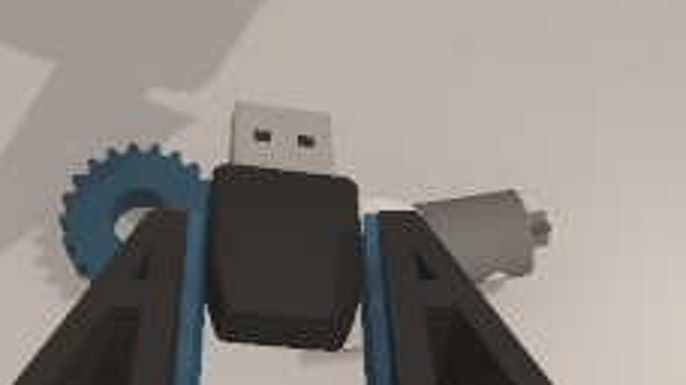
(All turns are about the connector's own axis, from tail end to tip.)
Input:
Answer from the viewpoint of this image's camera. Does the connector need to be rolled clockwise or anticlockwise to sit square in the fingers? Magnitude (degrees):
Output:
11° anticlockwise
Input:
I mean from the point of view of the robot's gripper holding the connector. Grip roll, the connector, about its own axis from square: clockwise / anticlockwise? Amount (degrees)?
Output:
11° clockwise
